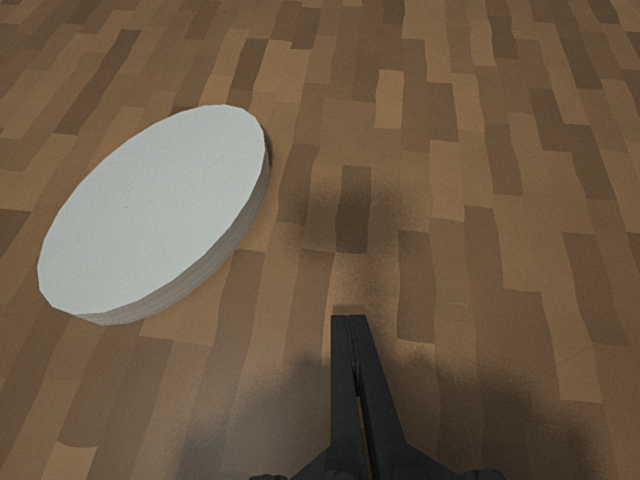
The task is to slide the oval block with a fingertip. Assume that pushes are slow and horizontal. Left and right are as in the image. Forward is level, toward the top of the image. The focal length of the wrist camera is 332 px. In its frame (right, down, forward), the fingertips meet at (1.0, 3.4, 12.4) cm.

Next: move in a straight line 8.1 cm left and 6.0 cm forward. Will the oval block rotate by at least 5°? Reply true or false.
false

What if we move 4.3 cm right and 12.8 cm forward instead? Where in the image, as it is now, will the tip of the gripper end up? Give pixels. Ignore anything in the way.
(416, 94)
